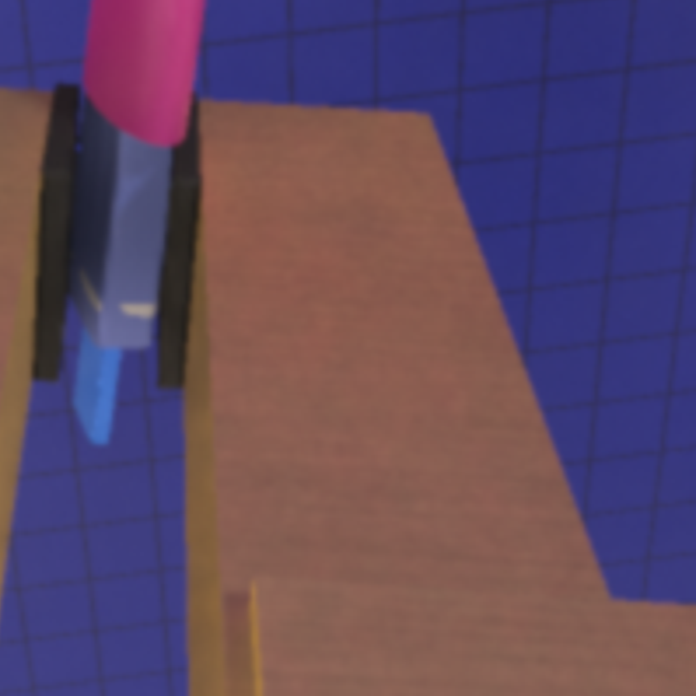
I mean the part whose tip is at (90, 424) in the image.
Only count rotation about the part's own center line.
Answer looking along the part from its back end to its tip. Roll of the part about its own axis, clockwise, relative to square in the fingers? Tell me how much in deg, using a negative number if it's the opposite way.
-16
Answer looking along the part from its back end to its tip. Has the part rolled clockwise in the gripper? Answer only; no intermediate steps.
no
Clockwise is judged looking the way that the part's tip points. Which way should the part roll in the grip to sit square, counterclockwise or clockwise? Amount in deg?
16° clockwise
